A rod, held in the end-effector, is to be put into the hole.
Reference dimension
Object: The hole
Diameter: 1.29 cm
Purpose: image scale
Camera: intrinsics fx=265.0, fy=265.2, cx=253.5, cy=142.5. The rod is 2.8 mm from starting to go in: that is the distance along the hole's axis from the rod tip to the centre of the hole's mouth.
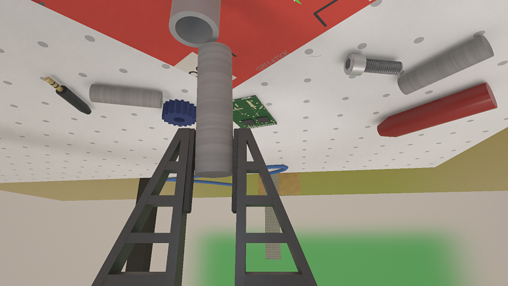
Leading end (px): (215, 52)
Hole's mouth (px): (194, 30)
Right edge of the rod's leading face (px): (231, 54)
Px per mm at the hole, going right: 3.0
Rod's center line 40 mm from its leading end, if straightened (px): (208, 155)
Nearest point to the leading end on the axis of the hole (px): (193, 37)
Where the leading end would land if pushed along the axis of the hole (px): (215, 46)

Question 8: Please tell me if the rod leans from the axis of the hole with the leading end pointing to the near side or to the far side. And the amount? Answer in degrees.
Near side, 3°

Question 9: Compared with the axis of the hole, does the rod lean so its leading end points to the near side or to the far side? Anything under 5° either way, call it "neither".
neither

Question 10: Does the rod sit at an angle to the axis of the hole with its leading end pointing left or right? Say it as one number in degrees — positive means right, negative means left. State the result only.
-3

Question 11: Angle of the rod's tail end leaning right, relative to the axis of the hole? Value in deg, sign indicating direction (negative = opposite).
3

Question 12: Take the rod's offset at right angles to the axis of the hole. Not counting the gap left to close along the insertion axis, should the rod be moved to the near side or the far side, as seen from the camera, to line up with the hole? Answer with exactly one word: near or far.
near

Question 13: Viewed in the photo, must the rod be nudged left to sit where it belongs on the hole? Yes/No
Yes
